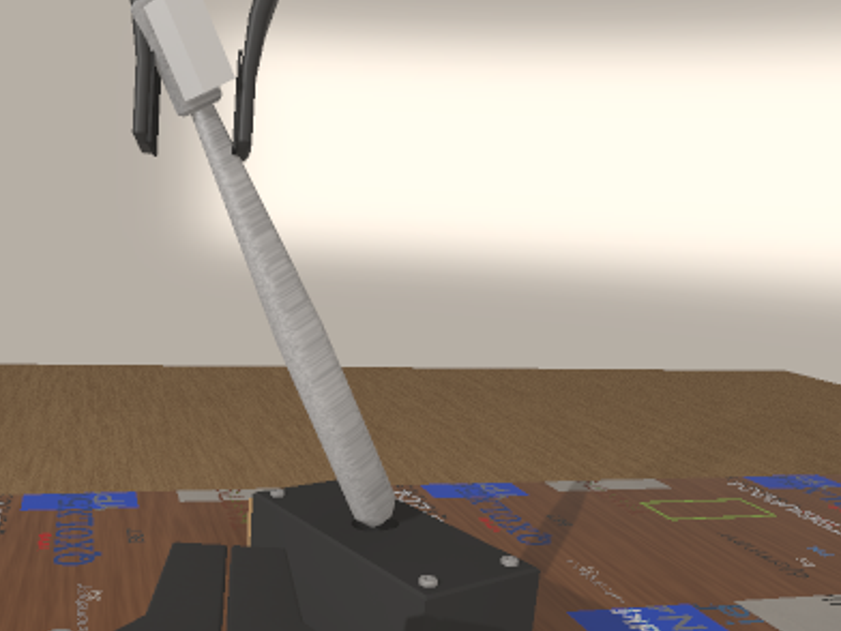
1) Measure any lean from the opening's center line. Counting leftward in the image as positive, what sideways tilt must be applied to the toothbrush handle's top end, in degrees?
-24°

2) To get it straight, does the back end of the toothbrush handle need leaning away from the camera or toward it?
Away from the camera

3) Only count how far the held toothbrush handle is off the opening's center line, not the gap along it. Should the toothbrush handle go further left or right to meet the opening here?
left

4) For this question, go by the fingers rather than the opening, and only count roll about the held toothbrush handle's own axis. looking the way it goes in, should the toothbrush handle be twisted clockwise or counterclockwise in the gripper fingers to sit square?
clockwise

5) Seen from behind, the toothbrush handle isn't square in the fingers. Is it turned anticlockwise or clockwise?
anticlockwise

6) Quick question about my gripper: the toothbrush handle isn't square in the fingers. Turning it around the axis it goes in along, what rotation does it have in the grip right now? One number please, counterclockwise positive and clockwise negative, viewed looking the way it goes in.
34°
